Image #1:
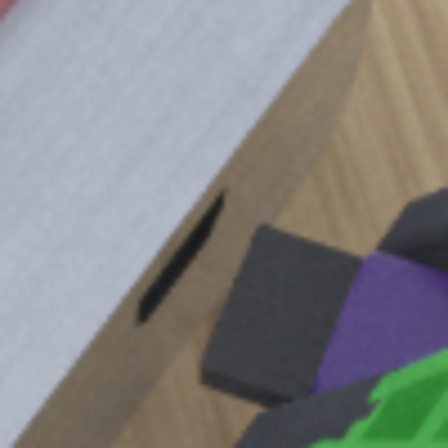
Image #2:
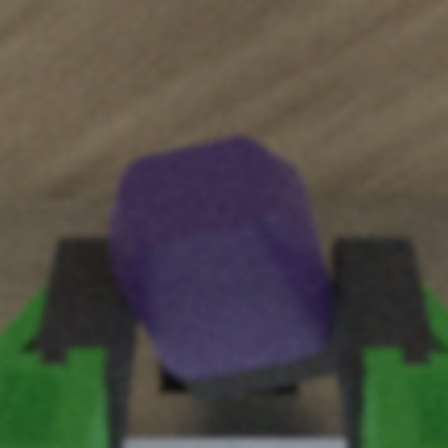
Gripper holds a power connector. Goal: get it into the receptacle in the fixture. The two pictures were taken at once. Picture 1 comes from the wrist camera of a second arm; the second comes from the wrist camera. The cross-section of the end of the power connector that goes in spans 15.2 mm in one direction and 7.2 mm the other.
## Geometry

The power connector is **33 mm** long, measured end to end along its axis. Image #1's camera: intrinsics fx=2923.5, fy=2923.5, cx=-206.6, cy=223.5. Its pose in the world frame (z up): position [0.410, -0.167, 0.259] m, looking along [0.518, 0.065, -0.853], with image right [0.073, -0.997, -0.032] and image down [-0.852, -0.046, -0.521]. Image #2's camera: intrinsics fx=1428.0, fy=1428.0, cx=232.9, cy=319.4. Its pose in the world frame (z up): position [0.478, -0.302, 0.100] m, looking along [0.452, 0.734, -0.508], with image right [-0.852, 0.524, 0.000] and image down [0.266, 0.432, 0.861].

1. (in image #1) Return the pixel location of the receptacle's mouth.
(180, 262)
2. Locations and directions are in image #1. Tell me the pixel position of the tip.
(228, 309)
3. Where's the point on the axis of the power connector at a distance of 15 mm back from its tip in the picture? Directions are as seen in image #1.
(387, 364)
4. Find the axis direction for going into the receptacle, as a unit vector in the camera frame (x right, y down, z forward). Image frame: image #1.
[-0.81, -0.49, 0.33]
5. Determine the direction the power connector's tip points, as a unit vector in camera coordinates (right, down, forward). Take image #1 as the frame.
[-0.90, -0.32, 0.28]
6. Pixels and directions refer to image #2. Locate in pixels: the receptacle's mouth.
(228, 365)
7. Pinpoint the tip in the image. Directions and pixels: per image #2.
(262, 359)
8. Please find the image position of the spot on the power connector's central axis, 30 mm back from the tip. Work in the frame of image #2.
(202, 208)
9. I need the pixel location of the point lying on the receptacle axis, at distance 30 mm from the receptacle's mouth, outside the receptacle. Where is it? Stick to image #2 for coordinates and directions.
(227, 208)
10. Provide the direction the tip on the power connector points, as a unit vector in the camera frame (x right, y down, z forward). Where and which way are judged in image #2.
[0.19, 0.46, 0.87]
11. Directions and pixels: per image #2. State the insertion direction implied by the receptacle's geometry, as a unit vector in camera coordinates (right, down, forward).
[0.00, 0.51, 0.86]
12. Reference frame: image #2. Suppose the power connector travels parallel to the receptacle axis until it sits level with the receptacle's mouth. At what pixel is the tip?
(260, 391)
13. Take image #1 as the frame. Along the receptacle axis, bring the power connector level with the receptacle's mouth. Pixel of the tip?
(162, 271)
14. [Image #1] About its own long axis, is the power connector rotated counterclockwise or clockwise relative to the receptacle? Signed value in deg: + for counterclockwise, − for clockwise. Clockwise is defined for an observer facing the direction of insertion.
7
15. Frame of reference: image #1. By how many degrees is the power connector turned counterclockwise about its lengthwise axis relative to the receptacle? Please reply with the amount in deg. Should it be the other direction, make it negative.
7
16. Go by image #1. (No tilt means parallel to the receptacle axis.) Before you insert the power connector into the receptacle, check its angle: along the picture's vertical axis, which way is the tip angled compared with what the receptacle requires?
Down
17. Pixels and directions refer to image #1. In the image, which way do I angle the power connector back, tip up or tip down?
Tip up
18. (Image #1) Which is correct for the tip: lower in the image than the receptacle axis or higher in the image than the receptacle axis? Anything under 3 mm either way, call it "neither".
neither
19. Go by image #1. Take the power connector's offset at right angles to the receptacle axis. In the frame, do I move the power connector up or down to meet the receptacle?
up
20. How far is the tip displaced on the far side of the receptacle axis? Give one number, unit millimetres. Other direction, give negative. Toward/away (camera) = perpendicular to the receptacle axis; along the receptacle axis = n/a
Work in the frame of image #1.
-4.5
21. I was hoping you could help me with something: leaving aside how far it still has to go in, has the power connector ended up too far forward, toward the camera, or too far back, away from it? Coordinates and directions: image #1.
forward
